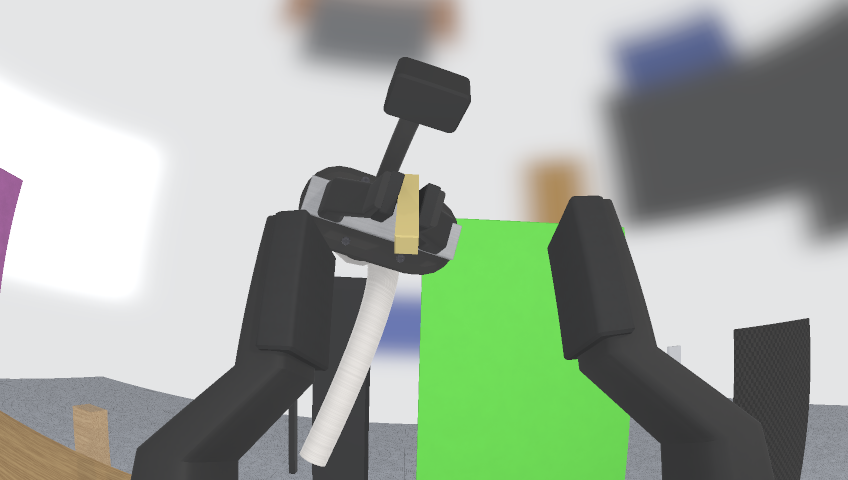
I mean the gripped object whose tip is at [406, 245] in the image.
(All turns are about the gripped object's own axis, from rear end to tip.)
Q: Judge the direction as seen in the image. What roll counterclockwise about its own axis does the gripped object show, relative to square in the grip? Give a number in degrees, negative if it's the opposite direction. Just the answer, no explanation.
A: 20
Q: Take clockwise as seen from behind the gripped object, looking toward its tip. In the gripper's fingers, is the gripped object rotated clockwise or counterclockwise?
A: clockwise
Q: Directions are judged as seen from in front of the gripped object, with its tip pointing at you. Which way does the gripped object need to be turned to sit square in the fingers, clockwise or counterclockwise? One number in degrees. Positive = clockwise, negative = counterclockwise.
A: 20
